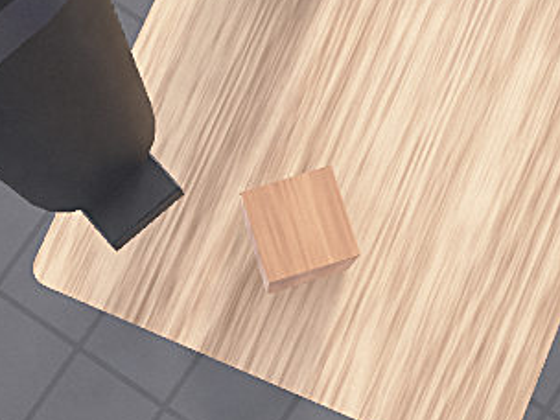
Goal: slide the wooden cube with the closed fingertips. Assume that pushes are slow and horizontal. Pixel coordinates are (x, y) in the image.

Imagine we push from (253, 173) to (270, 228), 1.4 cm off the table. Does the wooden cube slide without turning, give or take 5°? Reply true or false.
false

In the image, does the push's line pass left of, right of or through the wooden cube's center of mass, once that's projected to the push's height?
Left of it

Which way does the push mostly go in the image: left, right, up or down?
down
